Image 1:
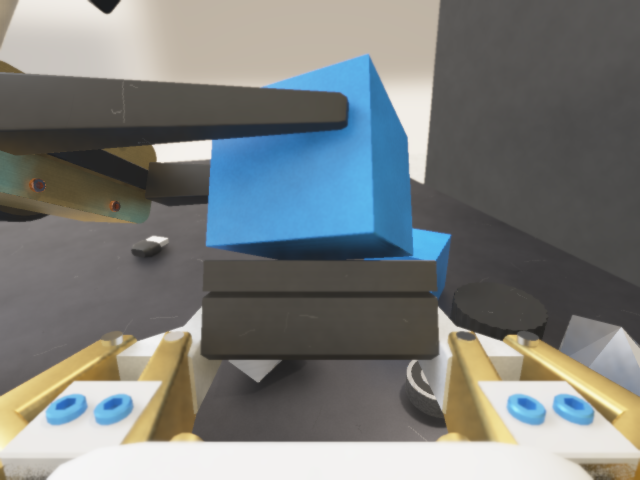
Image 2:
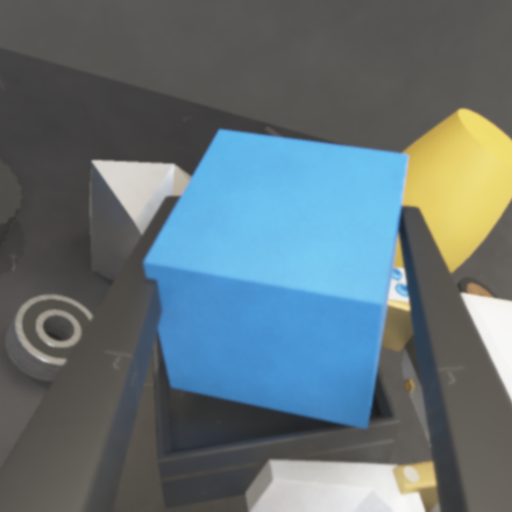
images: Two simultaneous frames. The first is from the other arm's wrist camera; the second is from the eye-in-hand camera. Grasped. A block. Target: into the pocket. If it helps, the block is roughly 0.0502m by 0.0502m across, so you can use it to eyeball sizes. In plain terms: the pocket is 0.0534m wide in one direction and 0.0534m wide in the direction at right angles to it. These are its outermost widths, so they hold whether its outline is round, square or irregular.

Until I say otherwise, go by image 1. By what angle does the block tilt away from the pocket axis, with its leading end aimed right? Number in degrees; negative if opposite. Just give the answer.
0

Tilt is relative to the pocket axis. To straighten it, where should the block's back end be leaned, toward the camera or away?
It should be leaned toward the camera.

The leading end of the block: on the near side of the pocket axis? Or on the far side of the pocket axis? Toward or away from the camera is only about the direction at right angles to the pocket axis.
near side

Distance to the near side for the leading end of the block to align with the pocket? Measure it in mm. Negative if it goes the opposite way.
-7.7

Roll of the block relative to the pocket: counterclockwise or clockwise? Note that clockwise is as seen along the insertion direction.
clockwise

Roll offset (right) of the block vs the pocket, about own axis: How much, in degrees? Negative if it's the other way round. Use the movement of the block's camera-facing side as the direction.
-25

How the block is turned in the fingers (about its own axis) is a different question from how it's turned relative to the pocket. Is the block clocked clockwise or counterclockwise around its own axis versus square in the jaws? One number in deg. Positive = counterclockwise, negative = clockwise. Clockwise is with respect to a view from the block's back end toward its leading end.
-12

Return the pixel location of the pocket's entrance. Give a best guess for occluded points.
(319, 264)

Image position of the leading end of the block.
(320, 252)

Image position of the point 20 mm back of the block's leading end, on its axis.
(320, 192)

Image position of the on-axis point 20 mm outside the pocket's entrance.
(319, 207)

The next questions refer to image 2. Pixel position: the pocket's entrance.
(262, 341)

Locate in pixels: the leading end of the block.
(290, 328)

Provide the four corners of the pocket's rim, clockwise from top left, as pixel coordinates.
(160, 283), (331, 263), (383, 411), (171, 445)

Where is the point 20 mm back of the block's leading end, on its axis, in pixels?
(289, 279)

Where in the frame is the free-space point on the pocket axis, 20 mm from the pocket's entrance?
(263, 293)

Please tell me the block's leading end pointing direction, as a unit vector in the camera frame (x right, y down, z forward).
[0.01, 0.76, 0.65]

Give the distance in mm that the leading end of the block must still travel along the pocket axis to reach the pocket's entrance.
3.7 mm

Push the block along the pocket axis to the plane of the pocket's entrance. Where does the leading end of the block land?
(289, 337)

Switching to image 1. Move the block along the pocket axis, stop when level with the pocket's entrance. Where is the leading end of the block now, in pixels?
(320, 263)

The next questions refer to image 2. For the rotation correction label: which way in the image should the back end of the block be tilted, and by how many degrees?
Right, 3°

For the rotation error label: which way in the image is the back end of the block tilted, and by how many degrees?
Left, 3°
